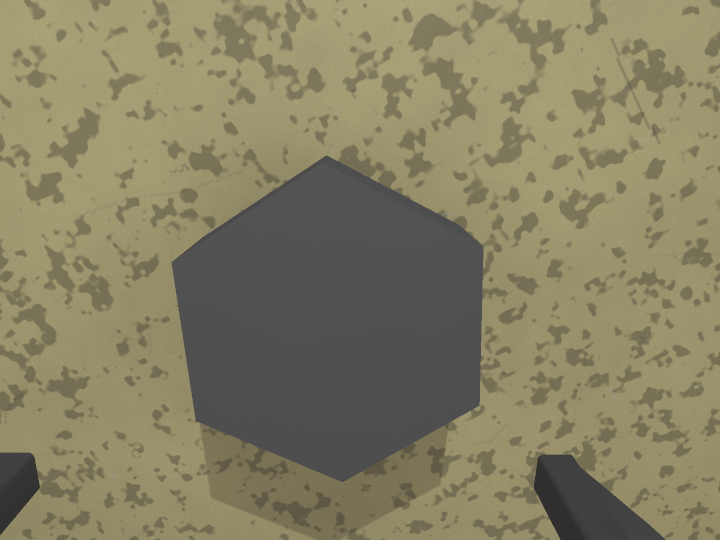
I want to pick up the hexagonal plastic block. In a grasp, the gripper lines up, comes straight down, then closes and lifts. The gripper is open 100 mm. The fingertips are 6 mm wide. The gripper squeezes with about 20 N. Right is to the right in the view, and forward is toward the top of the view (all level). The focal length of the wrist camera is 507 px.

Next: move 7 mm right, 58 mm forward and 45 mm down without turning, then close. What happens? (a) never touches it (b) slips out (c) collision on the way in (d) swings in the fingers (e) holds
b
